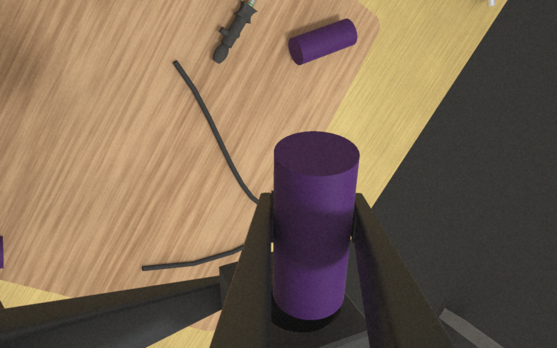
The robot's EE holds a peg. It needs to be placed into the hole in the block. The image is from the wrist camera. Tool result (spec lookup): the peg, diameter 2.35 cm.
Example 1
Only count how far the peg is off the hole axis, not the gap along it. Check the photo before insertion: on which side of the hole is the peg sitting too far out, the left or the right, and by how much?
The right, 2 mm

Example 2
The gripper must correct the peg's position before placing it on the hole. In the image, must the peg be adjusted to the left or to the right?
To the left

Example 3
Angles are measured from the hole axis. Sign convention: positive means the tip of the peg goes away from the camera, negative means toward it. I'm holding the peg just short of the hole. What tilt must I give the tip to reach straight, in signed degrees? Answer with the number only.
-4
